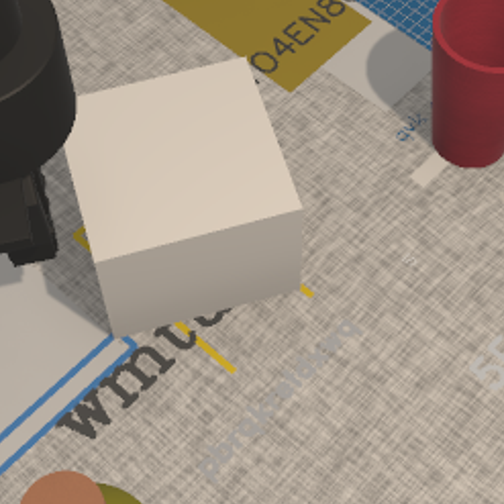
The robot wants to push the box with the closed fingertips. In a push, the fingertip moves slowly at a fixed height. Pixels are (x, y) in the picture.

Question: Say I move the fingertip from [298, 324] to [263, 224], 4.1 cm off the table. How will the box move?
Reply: It slides, and turns counterclockwise by about 20° (seen from above).
